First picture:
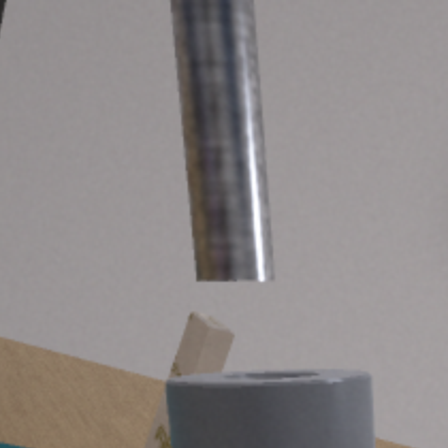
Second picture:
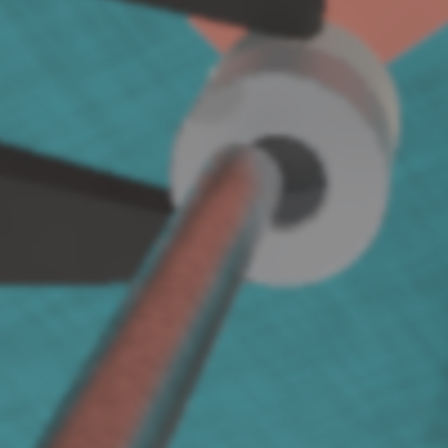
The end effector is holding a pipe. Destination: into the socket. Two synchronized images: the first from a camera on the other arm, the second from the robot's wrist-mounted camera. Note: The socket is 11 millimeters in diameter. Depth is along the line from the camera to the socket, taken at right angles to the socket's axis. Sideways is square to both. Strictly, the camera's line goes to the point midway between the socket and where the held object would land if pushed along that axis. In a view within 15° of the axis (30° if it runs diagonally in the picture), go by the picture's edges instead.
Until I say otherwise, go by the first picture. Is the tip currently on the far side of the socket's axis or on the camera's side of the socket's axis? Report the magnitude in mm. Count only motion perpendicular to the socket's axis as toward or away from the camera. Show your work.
The first picture: tip at (236, 280), socket at (271, 375)
The second picture: tip at (241, 183), socket at (278, 182)
Let g be the gap along the axis, d the offset away from the first picture's camera, and s the offset to the right in the first picture
s ≈ -3.3 mm
In the first picture it looks 11.5 mm out along the axis: 1.0 g + 0.06 d = 11.5
In the second picture it looks -3.8 mm across the axis (right is positive): 0.88 d + 0.48 s = -3.8
Solving: g = 11.7 mm, d = -2.5 mm
So: camera's side, 2.5 mm
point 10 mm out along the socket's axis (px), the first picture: (265, 295)
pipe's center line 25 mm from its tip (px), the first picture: (217, 57)
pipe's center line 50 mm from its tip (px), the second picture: (162, 335)
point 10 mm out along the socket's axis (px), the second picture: (270, 205)
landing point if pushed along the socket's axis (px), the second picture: (252, 157)
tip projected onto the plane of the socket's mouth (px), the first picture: (244, 377)
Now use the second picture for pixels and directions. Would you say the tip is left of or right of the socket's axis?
left
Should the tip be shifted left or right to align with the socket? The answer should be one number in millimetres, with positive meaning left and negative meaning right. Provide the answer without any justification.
-3.8
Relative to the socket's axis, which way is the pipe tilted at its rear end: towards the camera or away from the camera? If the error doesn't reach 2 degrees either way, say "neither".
neither
